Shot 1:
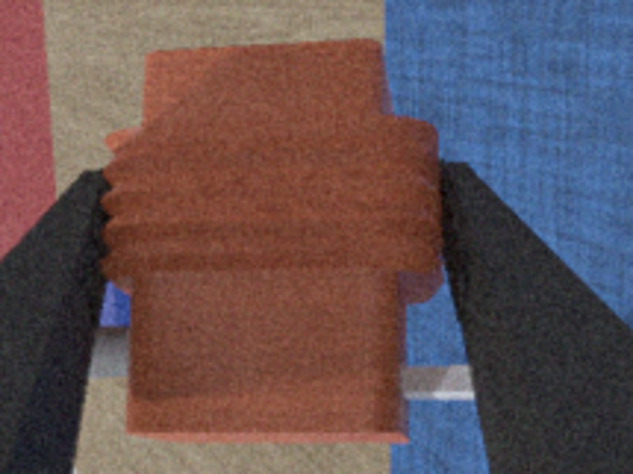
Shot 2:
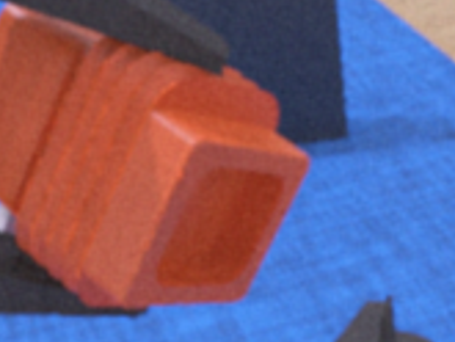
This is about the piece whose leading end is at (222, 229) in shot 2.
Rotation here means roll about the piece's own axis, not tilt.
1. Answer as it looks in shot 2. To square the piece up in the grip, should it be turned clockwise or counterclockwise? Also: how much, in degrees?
counterclockwise, 8.9°
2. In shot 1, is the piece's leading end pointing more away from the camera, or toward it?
away
